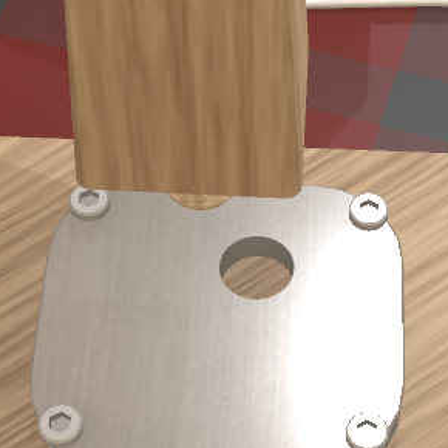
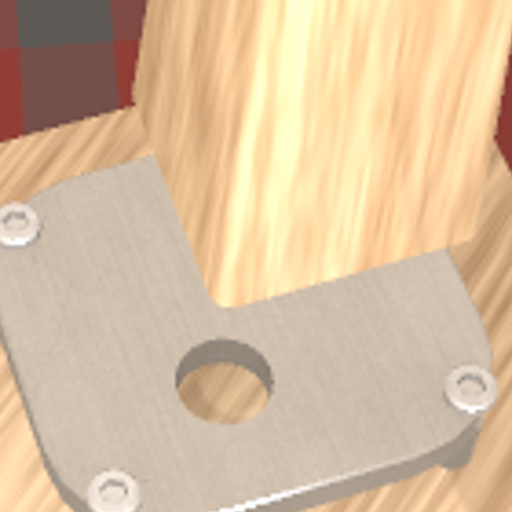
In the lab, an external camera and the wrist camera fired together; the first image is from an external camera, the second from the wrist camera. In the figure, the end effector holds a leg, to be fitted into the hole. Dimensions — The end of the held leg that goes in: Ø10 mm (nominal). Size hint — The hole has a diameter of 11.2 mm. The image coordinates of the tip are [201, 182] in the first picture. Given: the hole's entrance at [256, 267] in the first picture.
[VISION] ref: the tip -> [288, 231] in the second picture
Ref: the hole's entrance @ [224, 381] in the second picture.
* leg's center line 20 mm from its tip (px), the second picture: [306, 128]
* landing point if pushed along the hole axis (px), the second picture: [273, 348]
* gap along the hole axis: 24.6 mm
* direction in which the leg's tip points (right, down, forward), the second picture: [0.03, 0.45, 0.89]
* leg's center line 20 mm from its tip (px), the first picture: [195, 79]
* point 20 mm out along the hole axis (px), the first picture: [254, 190]

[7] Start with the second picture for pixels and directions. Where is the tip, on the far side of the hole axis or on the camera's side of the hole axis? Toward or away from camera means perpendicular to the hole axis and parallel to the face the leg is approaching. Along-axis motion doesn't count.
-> far side
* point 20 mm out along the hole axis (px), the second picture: [232, 290]
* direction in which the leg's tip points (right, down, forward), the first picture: [-0.08, 0.56, 0.82]

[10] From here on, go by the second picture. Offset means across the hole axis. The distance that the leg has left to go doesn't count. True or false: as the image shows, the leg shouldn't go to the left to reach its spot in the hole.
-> False
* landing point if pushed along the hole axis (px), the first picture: [209, 278]

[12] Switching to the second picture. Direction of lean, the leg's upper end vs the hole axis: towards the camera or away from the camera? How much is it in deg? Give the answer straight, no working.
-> 3 deg towards

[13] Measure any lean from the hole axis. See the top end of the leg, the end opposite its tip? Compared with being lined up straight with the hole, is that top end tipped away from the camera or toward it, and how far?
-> Toward the camera, 3 degrees.

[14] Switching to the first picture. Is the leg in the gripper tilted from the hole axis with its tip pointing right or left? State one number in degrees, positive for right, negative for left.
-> -1

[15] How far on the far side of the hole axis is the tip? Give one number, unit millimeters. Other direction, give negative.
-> -1.6

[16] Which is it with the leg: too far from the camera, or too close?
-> Too close to the camera, 1.6 mm.
